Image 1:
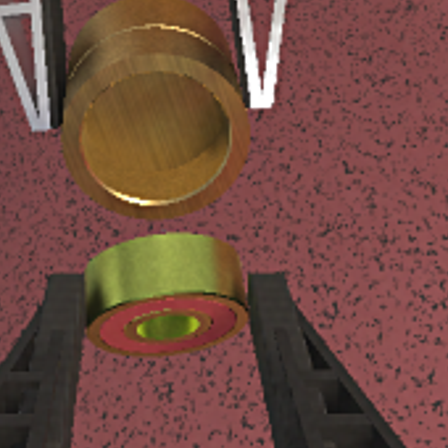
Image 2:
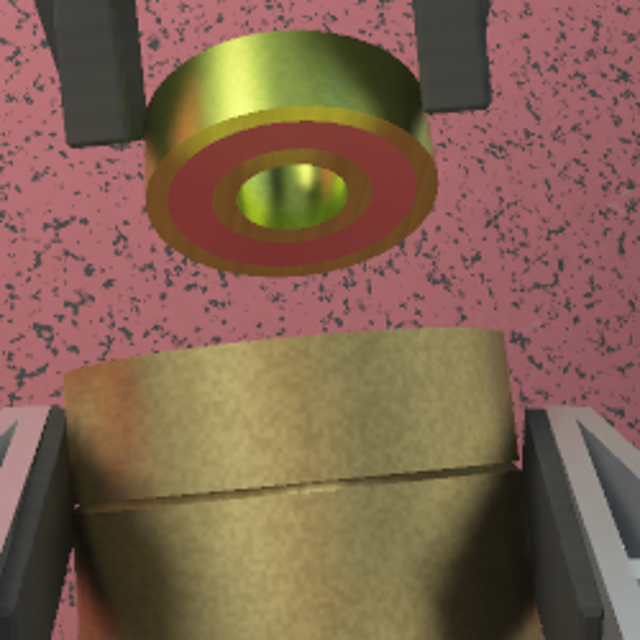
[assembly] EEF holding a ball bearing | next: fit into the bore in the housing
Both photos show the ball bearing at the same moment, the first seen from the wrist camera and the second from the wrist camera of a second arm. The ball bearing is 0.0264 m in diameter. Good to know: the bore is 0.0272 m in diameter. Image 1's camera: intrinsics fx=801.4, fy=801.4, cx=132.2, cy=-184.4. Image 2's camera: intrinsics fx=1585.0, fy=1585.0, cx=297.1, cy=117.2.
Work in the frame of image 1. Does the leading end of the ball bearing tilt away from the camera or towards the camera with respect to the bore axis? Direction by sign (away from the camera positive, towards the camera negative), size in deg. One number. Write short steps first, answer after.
Leading end at [162, 269]
10 mm back along its center line: [169, 336]
If it were straight, that would be at [165, 319]
The difference has a component of 22.0 px away from the camera
At about 5.19 px/mm, that's 22.0 / 5.19 = 4.2 mm
Its rear end leans asin(4.2 / 10) = 25° that way, so its leading end points towards the camera
=> -25
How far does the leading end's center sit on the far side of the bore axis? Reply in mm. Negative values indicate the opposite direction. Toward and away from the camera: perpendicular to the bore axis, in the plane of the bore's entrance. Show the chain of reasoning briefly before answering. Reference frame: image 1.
Image 1: leading end at [162, 269], bore at [156, 139]
Image 2: leading end at [292, 197], bore at [284, 357]
Let g be the gap along the axis, d the offset away from image 1's camera, and s the offset to the right in image 1
s ≈ -0.6 mm
In image 1 it looks 20.4 mm out along the axis: 0.59 g + 0.81 d = 20.4
In image 2 it looks 14.0 mm out along the axis: 1.0 g - 0.07 d - 0.01 s = 14.0
Solving: g = 15.0 mm, d = 14.3 mm
=> 14.3
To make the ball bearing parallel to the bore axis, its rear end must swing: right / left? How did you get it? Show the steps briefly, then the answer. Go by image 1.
Leading end at [162, 269]
10 mm back along its center line: [169, 336]
If it were straight, that would be at [165, 319]
The difference has a component of 2.1 px right
At about 6.34 px/mm, that's 2.1 / 6.34 = 0.3 mm
Its rear end leans asin(0.3 / 10) = 2° that way, so its leading end points left
=> left
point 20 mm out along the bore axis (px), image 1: [162, 218]
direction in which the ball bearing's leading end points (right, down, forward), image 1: [-0.08, -0.62, 0.78]
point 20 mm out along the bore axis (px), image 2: [261, 111]
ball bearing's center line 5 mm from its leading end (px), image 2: [288, 153]
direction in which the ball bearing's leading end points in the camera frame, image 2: [0.08, 0.78, -0.62]
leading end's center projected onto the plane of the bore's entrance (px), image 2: [309, 366]
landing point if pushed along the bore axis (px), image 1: [157, 205]
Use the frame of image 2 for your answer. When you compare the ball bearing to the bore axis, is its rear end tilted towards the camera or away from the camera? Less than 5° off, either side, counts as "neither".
away
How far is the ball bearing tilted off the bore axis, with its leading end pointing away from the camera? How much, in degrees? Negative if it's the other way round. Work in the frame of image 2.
-25
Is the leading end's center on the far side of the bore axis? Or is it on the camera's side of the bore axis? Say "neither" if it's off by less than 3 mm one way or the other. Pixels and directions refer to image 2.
far side
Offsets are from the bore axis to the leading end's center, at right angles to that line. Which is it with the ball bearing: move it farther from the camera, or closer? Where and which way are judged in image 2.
Move it closer to the camera, 14.1 mm.
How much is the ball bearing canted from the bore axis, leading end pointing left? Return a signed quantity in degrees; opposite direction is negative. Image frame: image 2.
0
